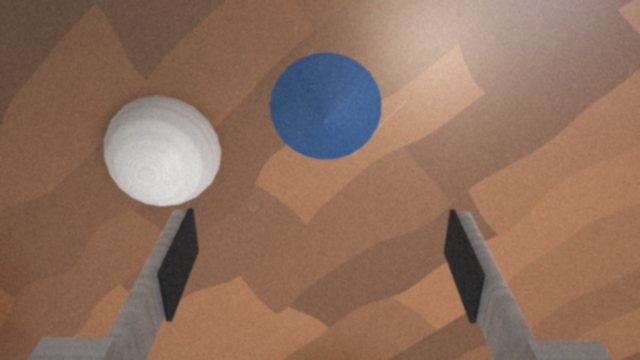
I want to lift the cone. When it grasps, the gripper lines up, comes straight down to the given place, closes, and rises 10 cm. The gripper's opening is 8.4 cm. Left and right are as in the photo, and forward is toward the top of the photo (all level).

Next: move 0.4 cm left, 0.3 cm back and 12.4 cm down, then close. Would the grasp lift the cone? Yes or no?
No

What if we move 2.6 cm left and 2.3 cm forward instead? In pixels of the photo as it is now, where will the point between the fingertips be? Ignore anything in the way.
[239, 168]

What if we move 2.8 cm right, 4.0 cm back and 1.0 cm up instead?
[398, 340]

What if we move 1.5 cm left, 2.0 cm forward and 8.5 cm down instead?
[290, 96]

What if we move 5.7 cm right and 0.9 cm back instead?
[487, 253]
